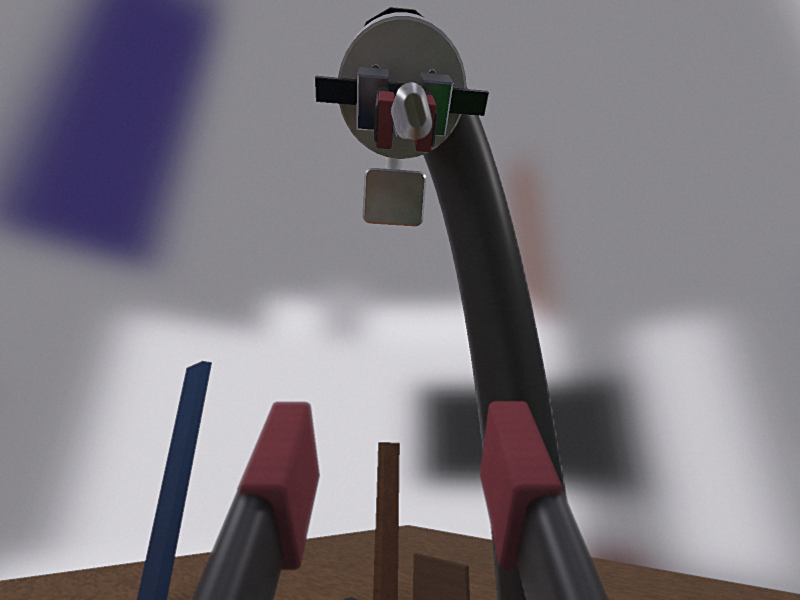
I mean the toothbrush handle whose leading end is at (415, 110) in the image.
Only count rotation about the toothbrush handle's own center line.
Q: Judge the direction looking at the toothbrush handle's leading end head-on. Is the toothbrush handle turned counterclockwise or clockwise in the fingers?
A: Counterclockwise

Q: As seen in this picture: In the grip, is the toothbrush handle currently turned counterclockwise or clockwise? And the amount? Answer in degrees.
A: 21° counterclockwise

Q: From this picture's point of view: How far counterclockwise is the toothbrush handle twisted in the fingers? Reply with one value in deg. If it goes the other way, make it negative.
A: 21
